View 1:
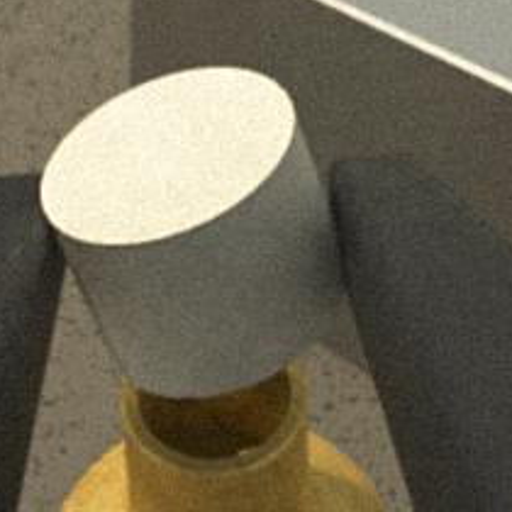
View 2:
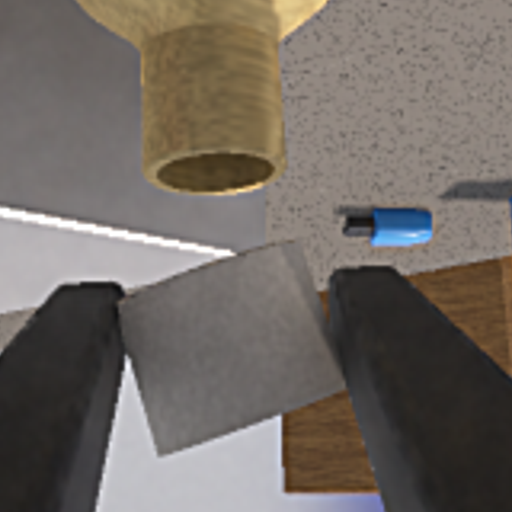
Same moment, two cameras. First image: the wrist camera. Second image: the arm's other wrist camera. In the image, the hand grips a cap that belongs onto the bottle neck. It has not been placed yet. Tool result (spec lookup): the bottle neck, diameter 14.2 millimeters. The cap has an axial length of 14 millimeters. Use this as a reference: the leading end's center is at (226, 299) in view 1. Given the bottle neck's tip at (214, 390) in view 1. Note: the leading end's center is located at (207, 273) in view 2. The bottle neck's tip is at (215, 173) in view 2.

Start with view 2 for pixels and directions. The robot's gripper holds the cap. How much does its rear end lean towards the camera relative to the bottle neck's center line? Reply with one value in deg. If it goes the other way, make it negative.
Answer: -8
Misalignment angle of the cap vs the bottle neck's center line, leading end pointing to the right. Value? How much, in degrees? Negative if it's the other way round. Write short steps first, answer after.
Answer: Leading end at (207, 273)
10 mm back along its center line: (242, 380)
If it were straight, that would be at (212, 385)
The difference has a component of 30.3 px to the right
At about 11.07 px/mm, that's 30.3 / 11.07 = 2.7 mm
Its rear end leans asin(2.7 / 10) = 16° that way, so its leading end points to the left
=> -16
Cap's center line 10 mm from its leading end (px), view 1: (183, 190)
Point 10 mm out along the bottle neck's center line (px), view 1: (209, 297)
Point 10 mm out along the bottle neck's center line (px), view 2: (220, 275)
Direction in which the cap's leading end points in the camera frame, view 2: [-0.33, -0.89, 0.33]
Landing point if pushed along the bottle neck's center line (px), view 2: (203, 173)
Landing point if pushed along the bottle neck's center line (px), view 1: (230, 390)
